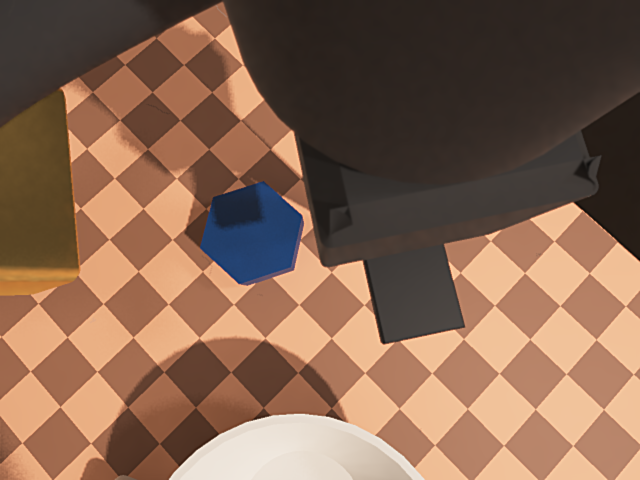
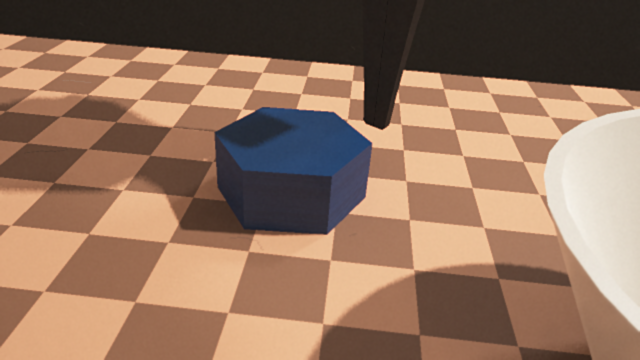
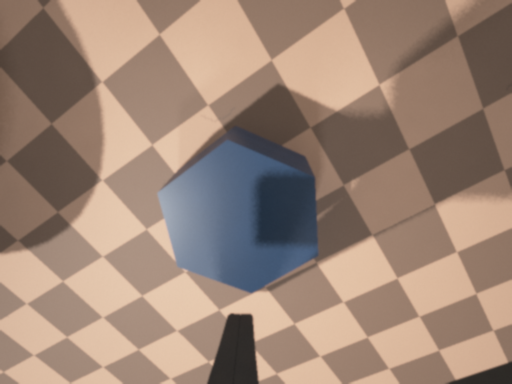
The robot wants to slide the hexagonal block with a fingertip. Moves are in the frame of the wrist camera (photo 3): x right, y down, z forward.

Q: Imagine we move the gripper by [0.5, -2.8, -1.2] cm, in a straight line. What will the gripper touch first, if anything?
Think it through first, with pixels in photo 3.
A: Path of the gripper's tip: [240, 316] to [251, 258]
Height above the table: 1.1 cm to 1.1 cm
After 2.4 cm, a finger hits the hexagonal block at [251, 292].
Answer: The hexagonal block
